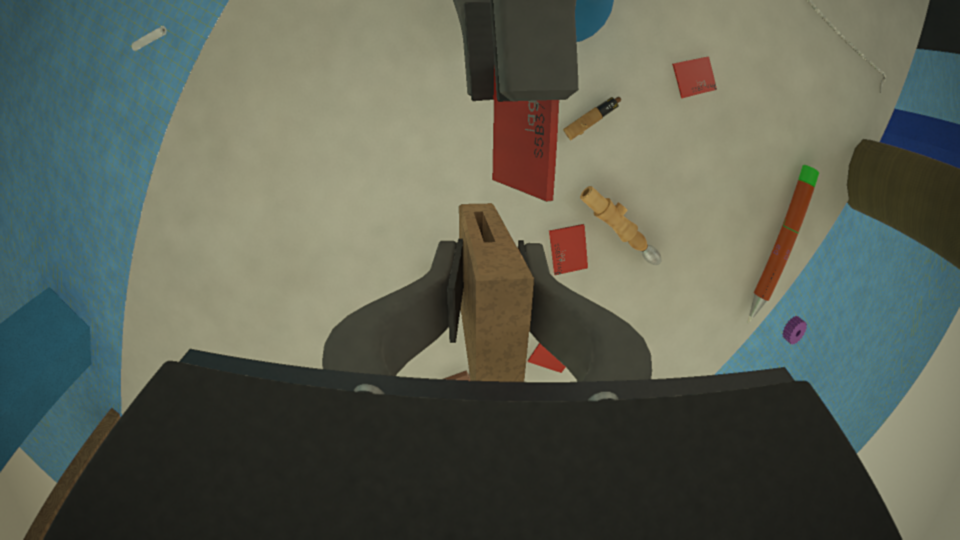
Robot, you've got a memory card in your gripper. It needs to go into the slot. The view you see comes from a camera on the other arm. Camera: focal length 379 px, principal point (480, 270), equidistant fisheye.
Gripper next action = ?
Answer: Roll the memory card 22 degrees clockwise, as seen from its tail end. Move the memory card 9 mm left and 2 mm away from the camera. Then push it straight in.
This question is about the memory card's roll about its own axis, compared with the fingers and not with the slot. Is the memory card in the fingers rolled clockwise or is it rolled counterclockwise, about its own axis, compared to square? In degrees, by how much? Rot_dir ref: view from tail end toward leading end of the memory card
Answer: 15 degrees counterclockwise
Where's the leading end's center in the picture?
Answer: (519, 189)
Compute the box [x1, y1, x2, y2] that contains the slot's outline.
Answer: [473, 211, 495, 242]
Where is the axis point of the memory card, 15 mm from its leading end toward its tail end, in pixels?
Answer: (522, 130)
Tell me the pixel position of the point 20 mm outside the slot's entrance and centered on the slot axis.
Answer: (483, 149)
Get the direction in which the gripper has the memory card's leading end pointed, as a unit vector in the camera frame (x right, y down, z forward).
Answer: [-0.01, 0.90, 0.44]
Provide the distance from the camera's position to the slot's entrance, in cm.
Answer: 10.0 cm
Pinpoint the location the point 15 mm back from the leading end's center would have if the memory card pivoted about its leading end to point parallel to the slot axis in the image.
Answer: (521, 130)
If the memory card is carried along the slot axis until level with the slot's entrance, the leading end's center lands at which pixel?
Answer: (518, 228)
